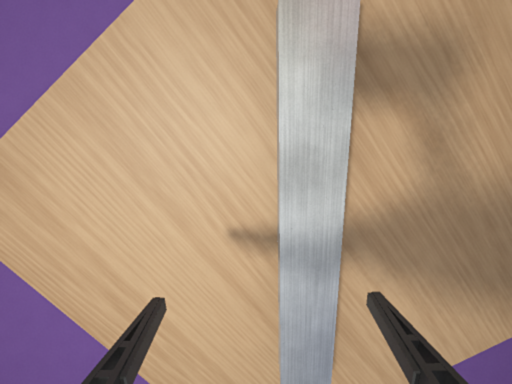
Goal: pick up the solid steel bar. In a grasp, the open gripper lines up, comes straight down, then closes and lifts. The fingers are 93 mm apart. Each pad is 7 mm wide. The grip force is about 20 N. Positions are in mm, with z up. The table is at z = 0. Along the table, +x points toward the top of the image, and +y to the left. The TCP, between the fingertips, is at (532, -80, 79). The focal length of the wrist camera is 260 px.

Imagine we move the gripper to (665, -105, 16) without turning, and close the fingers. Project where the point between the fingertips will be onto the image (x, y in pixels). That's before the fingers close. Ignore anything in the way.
(312, 13)

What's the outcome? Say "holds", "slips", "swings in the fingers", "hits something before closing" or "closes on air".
swings in the fingers
